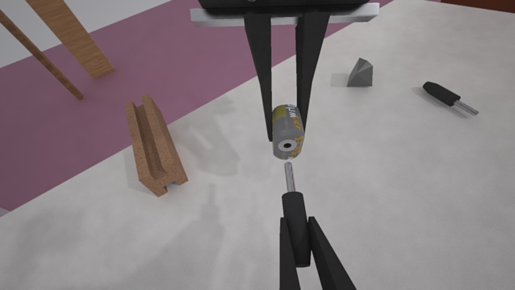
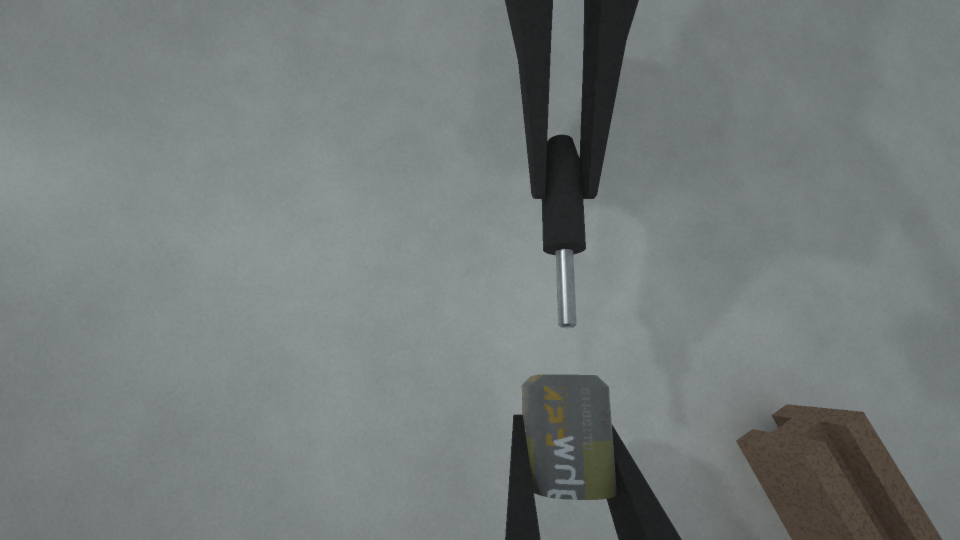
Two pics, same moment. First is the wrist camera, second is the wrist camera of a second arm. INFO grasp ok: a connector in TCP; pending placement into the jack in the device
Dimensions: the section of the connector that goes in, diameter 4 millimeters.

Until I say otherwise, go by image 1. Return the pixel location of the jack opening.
(287, 145)

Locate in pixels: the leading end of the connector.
(287, 163)

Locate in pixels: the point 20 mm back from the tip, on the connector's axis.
(292, 200)

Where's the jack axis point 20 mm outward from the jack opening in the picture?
(292, 178)

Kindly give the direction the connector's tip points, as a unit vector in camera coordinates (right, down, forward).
[-0.02, -0.78, 0.63]

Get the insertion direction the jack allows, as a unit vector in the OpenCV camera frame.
[-0.03, -0.78, 0.63]

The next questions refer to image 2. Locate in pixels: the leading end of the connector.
(567, 327)

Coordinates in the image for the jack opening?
(567, 375)

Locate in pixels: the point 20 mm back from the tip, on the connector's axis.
(564, 241)

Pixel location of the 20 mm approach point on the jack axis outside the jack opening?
(563, 282)

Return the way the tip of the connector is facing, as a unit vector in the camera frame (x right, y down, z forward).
[-0.02, 0.96, -0.26]

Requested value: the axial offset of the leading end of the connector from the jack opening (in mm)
10.2 mm

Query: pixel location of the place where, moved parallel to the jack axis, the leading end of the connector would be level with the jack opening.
(569, 375)

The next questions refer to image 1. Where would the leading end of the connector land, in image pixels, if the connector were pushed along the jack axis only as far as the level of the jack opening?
(285, 147)

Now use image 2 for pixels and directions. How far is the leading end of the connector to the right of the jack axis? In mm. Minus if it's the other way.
+0.5

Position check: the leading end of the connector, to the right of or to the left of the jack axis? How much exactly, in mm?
right, 0.5 mm

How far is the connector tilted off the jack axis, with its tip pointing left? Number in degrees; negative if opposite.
+0.4

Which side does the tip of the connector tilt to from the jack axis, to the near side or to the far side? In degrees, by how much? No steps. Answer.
far side, 0.2°

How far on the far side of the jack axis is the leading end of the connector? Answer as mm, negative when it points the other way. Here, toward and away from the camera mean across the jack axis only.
+1.8
